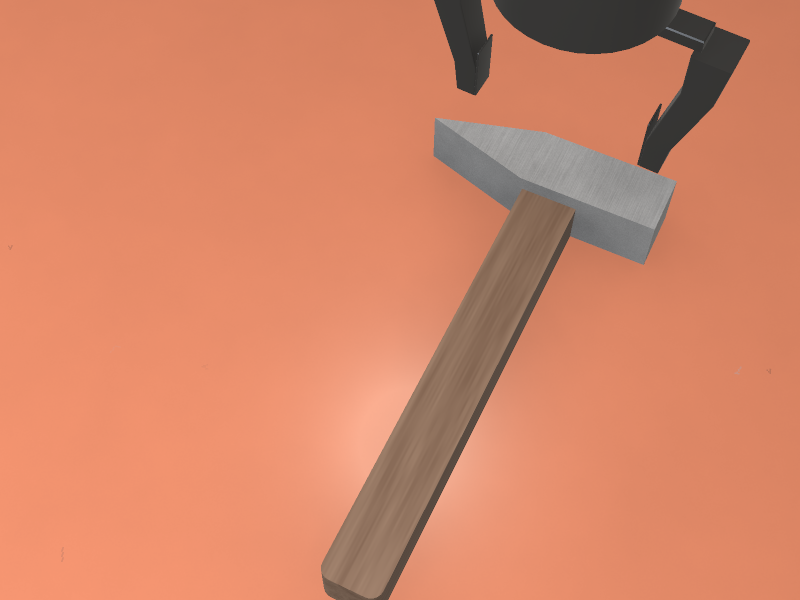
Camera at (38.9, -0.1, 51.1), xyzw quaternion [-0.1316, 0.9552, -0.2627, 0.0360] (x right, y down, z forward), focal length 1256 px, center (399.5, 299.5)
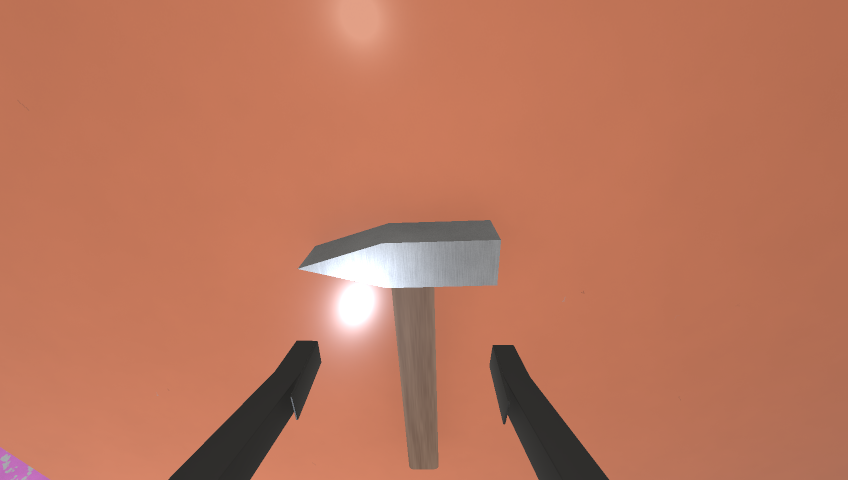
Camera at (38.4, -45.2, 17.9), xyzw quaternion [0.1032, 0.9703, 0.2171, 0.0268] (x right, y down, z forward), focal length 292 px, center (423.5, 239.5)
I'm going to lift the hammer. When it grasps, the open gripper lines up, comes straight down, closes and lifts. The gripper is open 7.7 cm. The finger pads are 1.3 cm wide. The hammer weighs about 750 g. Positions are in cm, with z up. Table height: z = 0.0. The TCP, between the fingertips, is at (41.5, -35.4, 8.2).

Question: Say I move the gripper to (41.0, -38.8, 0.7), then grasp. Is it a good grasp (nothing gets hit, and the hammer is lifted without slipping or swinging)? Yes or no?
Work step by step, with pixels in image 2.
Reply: Open fingertips: (346, 219) and (468, 222)
Their height above the table: 0.7 cm
Way in: a finger hits the hammer at (472, 247).
Answer: No
